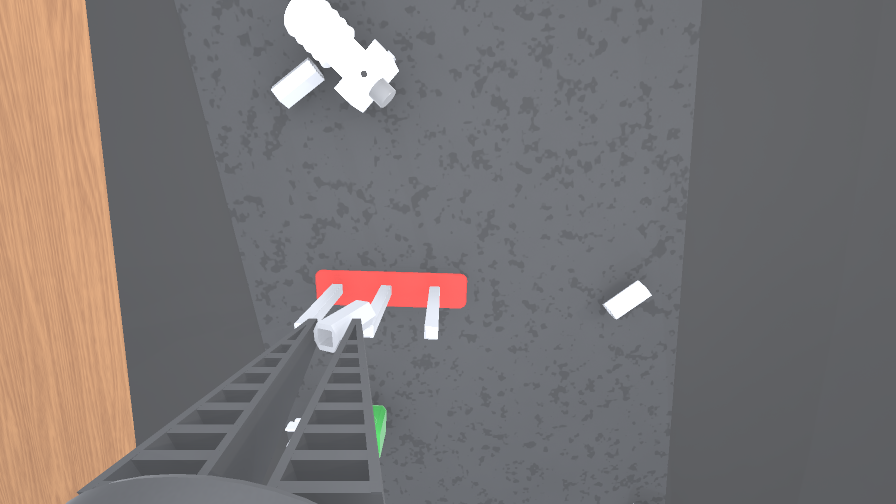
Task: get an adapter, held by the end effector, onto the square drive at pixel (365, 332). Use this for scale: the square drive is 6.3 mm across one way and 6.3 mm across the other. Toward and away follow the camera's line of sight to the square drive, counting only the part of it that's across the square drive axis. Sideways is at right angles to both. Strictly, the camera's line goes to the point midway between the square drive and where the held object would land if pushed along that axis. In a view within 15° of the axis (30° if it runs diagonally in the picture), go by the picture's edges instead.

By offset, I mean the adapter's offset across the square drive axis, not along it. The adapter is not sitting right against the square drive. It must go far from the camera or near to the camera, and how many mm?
Far from the camera, by 10 mm.
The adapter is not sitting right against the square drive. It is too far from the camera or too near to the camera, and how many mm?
Too near to the camera, by 10 mm.
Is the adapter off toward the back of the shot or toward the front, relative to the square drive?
Toward the front
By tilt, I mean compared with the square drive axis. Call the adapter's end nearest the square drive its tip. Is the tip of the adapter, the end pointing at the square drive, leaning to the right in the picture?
Yes
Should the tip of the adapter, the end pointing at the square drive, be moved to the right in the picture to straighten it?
No
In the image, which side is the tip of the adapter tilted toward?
Right
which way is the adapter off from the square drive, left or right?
left
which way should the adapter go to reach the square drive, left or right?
right
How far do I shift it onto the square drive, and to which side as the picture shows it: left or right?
5 mm to the right
